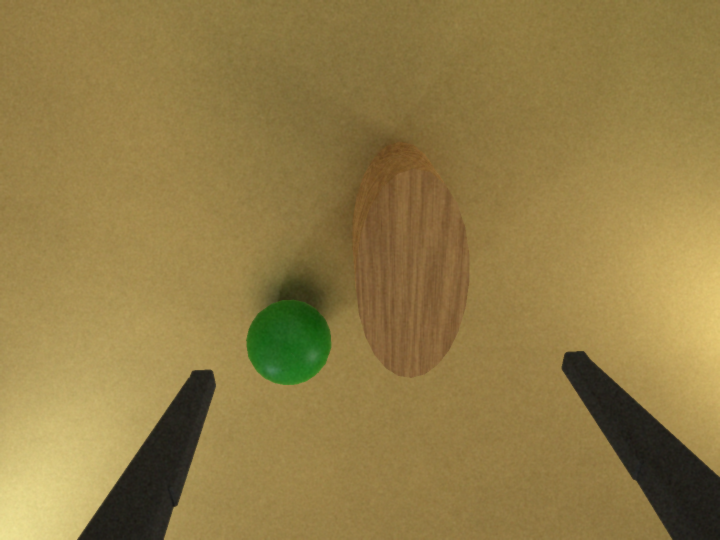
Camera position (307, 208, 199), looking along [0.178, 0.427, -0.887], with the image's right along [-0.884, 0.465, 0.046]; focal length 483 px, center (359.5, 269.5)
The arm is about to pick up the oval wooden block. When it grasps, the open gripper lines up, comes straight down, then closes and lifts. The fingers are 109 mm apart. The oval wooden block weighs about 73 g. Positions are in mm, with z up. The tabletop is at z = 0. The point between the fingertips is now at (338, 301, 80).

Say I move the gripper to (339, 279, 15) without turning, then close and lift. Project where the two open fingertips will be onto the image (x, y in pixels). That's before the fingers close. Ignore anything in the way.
(217, 238) and (480, 227)

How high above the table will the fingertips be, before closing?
15 mm

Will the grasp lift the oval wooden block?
Yes
